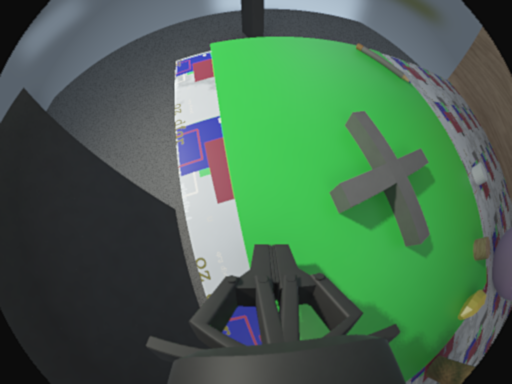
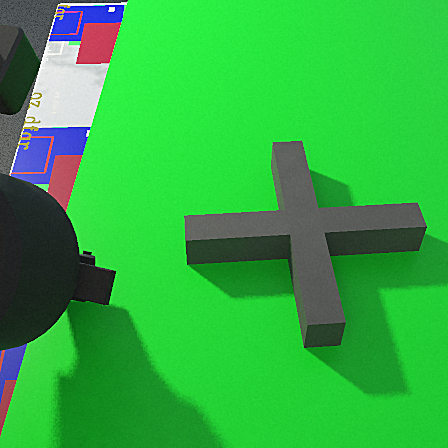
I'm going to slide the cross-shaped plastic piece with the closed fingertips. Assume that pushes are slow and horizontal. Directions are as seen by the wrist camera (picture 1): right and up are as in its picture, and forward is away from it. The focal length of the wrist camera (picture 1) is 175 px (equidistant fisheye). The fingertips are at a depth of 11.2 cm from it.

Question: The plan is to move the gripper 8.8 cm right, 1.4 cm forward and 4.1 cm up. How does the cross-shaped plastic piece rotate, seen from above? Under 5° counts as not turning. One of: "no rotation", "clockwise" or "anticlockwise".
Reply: no rotation
